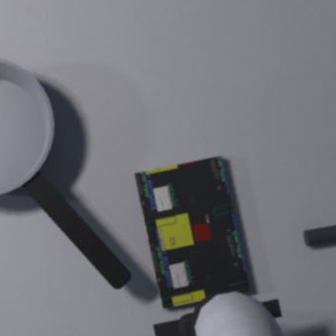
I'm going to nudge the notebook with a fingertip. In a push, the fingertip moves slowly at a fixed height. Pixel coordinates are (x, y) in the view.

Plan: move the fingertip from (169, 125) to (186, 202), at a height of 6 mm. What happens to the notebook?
It slides along with almost no turn.
